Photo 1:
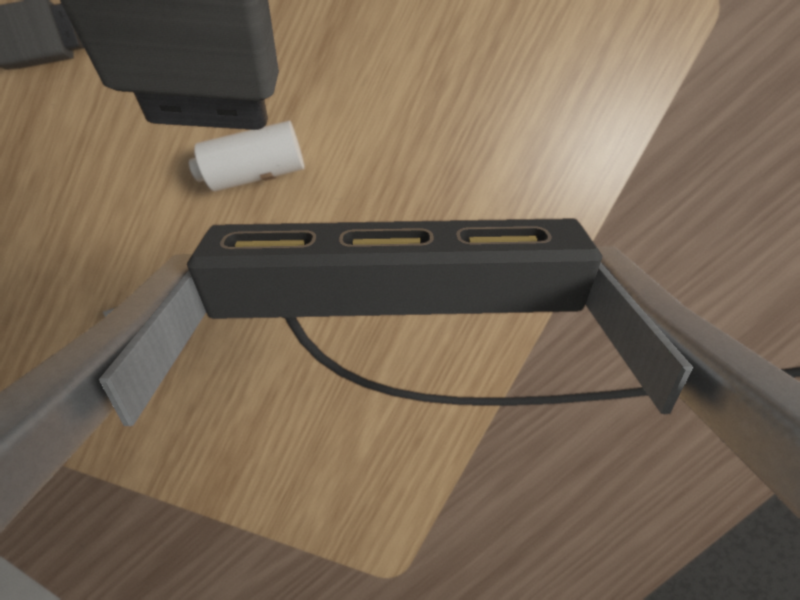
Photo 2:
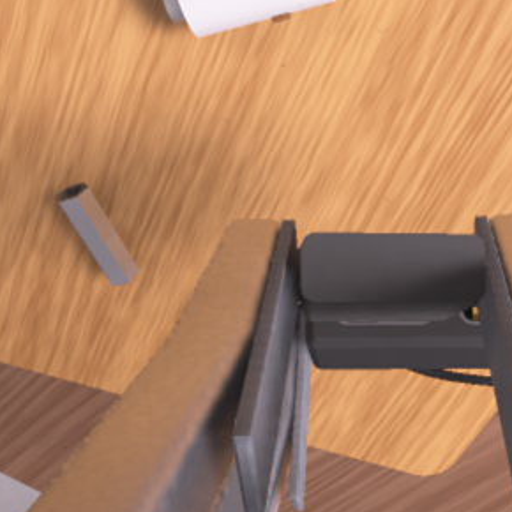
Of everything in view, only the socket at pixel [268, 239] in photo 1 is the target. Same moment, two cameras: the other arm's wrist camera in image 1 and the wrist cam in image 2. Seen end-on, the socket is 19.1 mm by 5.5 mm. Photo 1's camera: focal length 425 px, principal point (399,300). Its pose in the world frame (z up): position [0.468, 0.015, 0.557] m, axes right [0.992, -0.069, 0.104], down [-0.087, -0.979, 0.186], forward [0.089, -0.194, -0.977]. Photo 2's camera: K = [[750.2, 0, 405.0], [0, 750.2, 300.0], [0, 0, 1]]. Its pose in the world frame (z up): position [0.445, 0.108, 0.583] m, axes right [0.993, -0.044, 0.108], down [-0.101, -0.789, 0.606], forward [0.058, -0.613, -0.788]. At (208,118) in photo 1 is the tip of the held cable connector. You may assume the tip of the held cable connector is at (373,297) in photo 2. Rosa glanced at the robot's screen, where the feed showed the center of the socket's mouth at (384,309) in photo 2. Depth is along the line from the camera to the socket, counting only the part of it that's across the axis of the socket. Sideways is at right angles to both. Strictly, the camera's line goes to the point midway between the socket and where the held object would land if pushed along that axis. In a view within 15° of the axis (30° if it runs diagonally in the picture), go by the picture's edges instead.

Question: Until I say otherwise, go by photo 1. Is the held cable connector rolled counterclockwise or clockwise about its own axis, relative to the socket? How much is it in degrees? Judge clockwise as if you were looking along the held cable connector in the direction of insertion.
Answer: 1° counterclockwise

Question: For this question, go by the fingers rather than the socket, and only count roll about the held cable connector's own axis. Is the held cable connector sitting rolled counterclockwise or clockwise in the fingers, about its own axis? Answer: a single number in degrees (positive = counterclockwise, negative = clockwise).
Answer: -1

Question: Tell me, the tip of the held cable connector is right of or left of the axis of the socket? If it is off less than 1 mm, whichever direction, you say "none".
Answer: left

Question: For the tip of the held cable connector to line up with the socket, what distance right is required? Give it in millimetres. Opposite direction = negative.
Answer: 5

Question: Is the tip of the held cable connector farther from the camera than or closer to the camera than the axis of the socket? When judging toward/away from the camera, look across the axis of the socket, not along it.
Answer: closer

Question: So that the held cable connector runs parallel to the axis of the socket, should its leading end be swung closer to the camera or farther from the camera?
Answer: closer

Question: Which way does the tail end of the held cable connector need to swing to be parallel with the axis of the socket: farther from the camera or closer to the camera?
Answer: farther

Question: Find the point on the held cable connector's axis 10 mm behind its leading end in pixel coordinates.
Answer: (187,54)

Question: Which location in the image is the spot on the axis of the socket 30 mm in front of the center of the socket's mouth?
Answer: (232,91)

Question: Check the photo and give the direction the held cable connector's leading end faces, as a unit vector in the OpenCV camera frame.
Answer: [-0.09, 0.53, 0.84]

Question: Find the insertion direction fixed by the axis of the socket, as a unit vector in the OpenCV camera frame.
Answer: [0.01, 0.76, 0.65]

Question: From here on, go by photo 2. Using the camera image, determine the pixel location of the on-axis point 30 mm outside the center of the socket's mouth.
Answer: (382,242)

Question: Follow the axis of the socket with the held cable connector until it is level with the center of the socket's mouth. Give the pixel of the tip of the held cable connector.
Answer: (377,353)

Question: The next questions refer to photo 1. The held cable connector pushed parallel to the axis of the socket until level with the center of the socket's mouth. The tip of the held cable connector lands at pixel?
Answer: (250,265)
